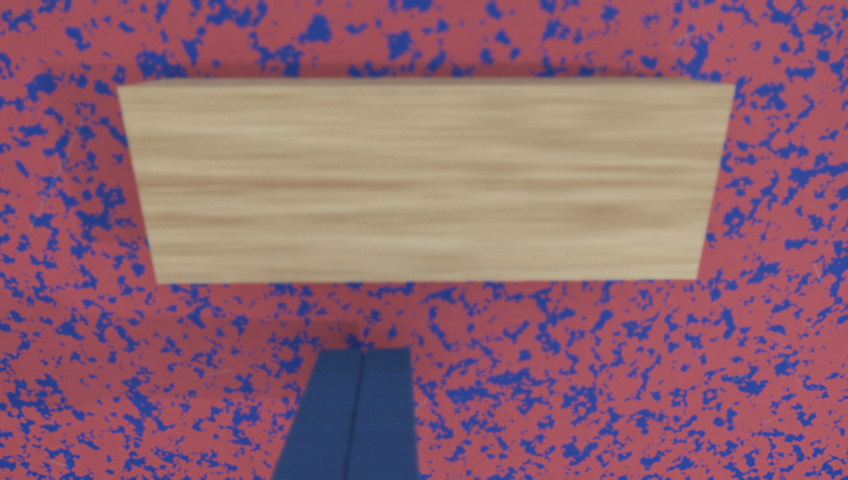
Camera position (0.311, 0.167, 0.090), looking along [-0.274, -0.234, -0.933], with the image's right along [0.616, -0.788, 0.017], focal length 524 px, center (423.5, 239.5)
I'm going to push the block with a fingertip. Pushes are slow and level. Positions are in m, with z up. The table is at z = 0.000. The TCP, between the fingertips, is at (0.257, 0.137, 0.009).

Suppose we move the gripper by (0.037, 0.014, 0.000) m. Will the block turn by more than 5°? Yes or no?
No
